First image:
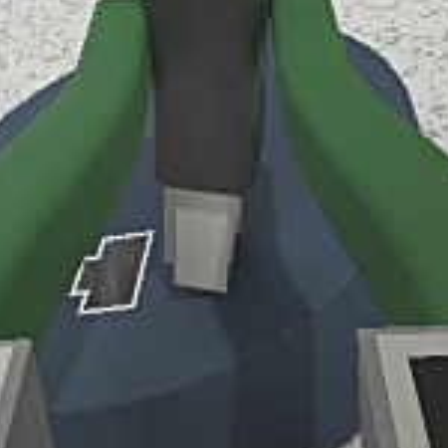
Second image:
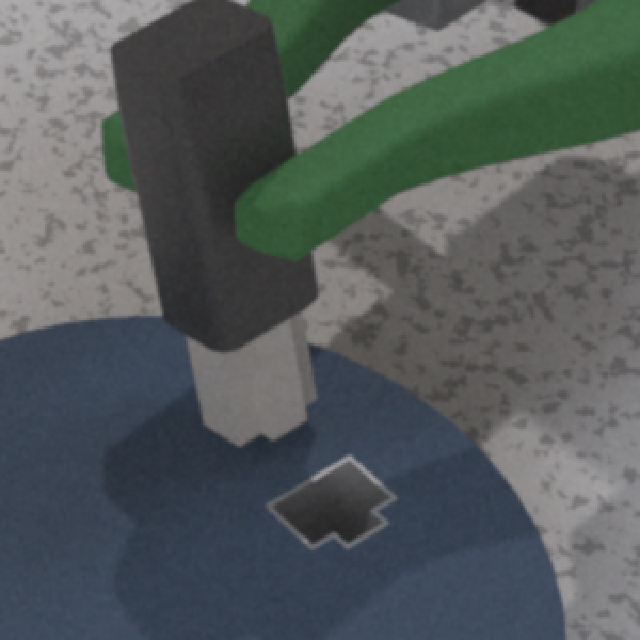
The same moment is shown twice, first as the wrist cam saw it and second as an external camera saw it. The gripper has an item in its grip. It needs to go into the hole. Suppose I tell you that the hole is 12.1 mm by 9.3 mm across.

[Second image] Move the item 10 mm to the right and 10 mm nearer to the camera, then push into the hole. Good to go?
No. Tilt the item's rear end 16.6° to the right and 8.2° nearer to the camera, pivoting on its lower end. Turn it 2.3° anticlockwise, as seen from its rear end. Then make that move, and slide it straight in.

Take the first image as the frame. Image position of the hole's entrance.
x=117, y=271

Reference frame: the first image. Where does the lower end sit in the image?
x=209, y=256

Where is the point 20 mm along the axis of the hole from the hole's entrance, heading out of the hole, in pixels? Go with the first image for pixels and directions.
x=67, y=152

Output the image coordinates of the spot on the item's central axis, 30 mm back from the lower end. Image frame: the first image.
x=212, y=49

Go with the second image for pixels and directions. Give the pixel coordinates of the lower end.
x=260, y=413

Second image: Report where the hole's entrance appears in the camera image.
x=331, y=502

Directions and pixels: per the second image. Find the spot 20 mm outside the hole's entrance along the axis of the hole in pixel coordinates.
x=357, y=383

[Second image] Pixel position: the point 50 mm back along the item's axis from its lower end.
x=190, y=38

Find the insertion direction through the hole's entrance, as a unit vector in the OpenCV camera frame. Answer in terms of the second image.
[0.01, 0.61, 0.79]

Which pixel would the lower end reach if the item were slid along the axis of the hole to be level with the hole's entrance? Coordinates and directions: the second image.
x=259, y=422

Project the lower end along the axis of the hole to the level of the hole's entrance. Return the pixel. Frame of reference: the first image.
x=212, y=266
